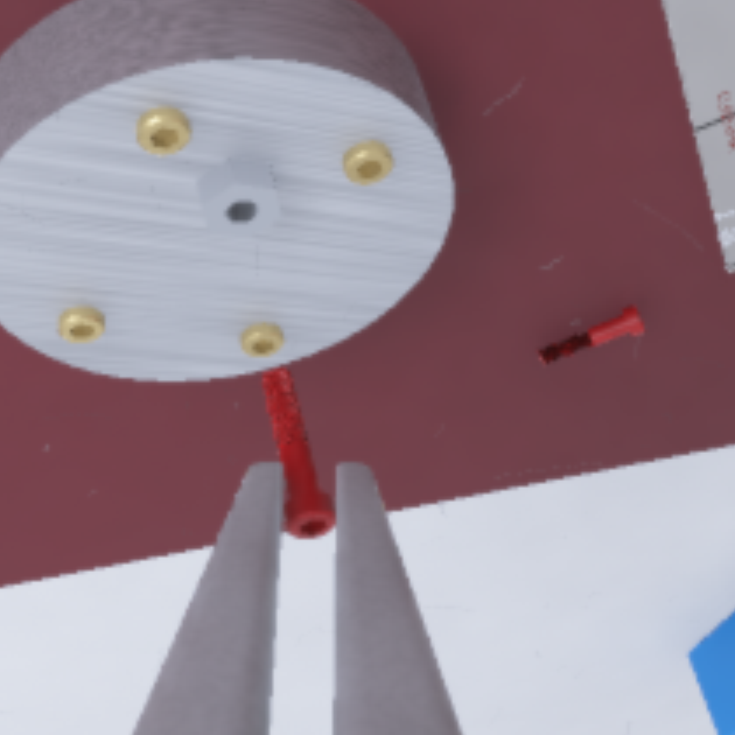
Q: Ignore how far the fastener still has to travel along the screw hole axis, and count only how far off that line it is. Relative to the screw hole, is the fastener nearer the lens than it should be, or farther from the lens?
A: Nearer
